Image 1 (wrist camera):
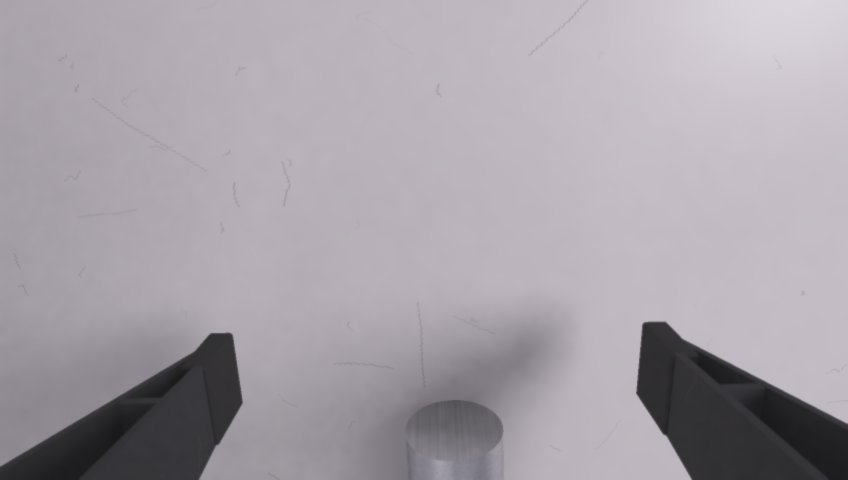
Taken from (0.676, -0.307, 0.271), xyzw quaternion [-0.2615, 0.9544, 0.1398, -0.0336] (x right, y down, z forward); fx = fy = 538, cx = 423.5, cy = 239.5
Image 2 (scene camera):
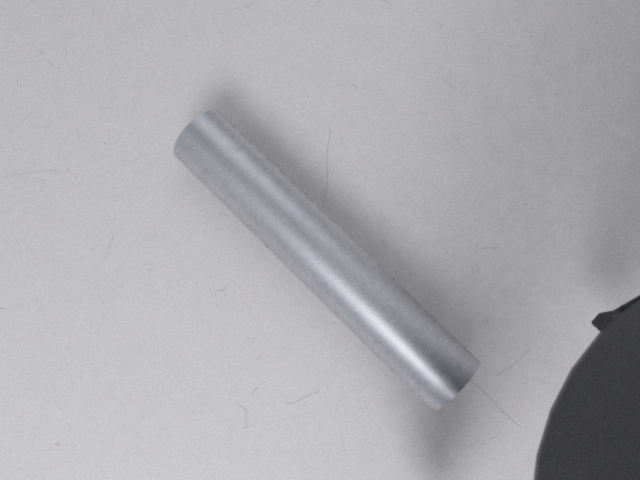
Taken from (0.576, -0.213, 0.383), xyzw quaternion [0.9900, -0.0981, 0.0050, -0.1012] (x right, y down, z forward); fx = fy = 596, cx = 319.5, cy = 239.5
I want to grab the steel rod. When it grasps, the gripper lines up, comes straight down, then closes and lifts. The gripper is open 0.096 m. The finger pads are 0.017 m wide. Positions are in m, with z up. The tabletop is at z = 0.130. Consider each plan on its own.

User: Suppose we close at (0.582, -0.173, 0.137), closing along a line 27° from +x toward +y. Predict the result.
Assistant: It's held firmly, and lifts cleanly.

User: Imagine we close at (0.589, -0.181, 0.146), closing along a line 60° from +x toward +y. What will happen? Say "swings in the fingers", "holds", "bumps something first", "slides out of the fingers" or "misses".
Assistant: slides out of the fingers

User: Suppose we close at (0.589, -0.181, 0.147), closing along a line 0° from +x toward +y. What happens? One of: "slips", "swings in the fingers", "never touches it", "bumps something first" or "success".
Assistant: slips

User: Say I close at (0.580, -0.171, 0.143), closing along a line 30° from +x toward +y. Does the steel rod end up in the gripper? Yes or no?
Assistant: Yes
